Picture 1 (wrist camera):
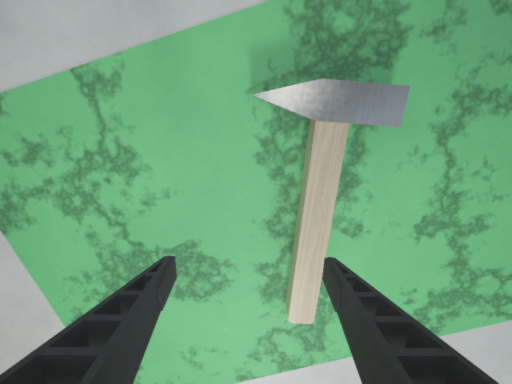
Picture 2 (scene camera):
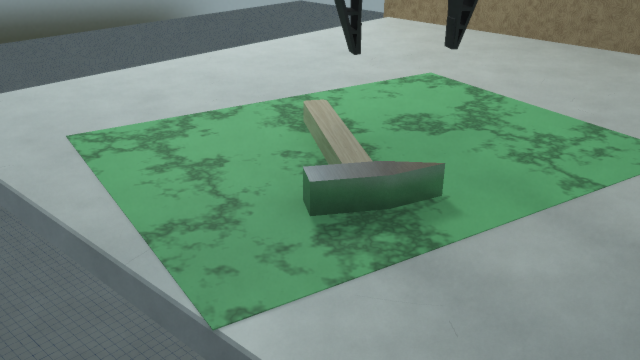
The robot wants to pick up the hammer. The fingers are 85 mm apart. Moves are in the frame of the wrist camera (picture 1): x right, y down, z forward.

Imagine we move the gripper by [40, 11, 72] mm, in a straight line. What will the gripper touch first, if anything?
Nothing

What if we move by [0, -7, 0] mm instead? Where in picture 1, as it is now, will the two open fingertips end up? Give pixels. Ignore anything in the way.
[176, 254] and [323, 256]

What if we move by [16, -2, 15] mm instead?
[208, 256] and [341, 257]

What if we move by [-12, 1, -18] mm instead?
[142, 277] and [308, 279]

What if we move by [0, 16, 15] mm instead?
[183, 284] and [317, 285]

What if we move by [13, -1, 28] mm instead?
[207, 253] and [331, 254]

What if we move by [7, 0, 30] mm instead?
[199, 254] and [322, 255]

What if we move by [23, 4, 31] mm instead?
[222, 260] and [344, 261]

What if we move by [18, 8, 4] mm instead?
[208, 278] and [351, 279]
